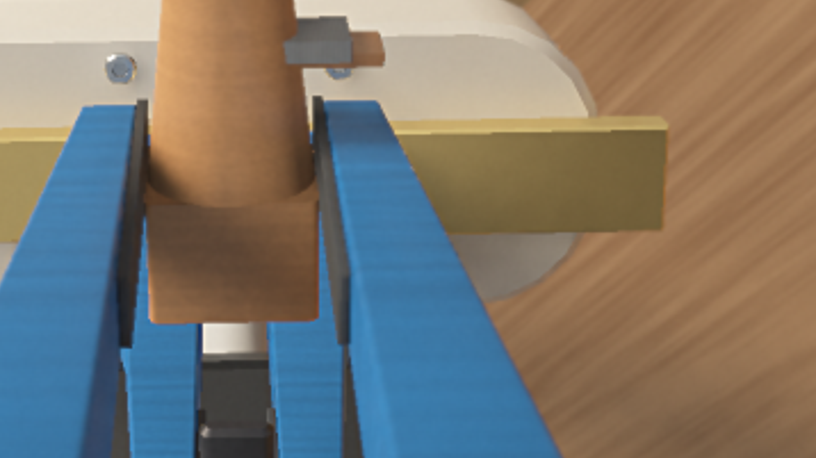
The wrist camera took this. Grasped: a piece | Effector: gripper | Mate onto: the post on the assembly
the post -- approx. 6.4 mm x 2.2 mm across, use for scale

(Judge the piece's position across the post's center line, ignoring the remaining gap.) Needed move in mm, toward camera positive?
5.1 mm
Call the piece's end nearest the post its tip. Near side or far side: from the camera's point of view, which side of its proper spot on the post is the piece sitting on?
Far side
